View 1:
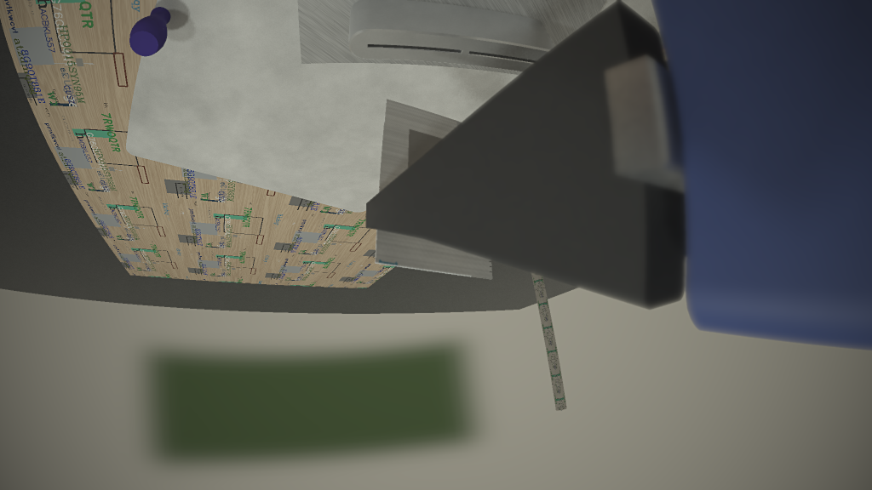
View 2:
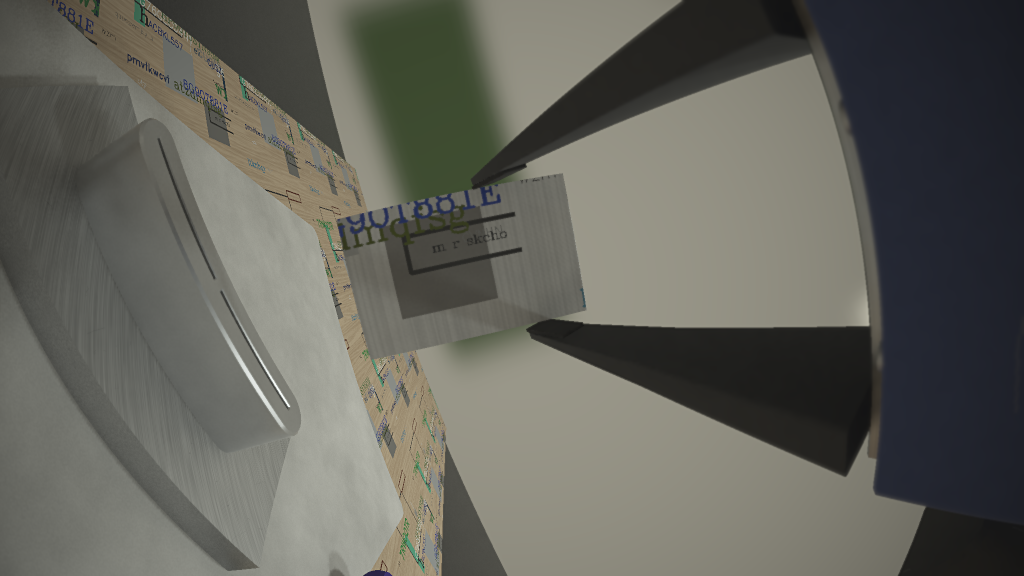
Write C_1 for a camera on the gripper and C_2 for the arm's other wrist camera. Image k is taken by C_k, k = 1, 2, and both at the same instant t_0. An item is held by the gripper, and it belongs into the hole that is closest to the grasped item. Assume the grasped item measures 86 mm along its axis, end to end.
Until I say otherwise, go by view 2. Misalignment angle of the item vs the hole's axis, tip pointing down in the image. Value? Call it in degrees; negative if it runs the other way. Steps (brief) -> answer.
Tip at (352, 291)
50 mm back along its center line: (483, 261)
If it were straight, that would be at (479, 246)
The difference has a component of 15.1 px down in the image
At about 2.73 px/mm, that's 15.1 / 2.73 = 5.5 mm
Its rear end leans asin(5.5 / 50) = 6° that way, so its tip points up in the image
So: -6
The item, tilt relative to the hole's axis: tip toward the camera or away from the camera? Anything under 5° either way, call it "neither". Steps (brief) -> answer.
If it were straight, the item would be seen about 75° from end-on
It's seen about 77° from end-on
Its rear end leans 77 - 75 = 2° away from the camera, so its tip points toward the camera
So: neither
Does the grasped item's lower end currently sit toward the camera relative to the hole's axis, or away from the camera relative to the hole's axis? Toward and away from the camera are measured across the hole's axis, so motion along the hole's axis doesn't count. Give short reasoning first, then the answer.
View 2: tip at (352, 291), hole at (255, 353)
View 1: tip at (435, 113), hole at (415, 48)
Let g be the gap along the axis, d the offset away from view 2's camera, and s the offset downward in view 2
s ≈ -9.6 mm
In view 2 it looks 41.7 mm out along the axis: 0.87 g + 0.5 d + 0.02 s = 41.7
In view 1 it looks 4.5 mm across the axis (right is positive): -0.6 d - 0.8 s = 4.5
Solving: g = 45.1 mm, d = 5.3 mm
So: away
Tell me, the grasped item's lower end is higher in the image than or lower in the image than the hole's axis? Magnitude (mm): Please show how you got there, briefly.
Tip at (352, 291), hole at (255, 353)
Gap along the axis ≈ 45.2 mm
Pushed straight in, it lands at (253, 328)
Its miss has a component of 24.7 px up in the image
Scale that way ≈ 2.59 px/mm
Offset = 24.7 / 2.59 = 9.5 mm
So: higher, 9.5 mm
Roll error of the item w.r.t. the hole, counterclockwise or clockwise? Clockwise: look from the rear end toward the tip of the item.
clockwise
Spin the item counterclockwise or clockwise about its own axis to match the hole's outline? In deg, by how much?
counterclockwise, 14°
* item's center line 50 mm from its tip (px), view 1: (436, 195)
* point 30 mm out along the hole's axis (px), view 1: (421, 82)
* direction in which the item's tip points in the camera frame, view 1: [-0.02, -0.93, 0.38]
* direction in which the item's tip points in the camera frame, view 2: [-0.97, 0.22, -0.14]
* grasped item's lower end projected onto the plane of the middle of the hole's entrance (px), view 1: (425, 59)
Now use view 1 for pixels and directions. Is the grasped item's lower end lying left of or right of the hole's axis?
right
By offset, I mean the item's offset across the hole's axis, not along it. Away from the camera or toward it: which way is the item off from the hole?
away
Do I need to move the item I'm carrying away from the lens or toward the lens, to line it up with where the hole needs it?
I need to move it toward the lens.
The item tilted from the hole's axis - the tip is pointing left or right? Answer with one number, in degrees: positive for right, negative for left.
6
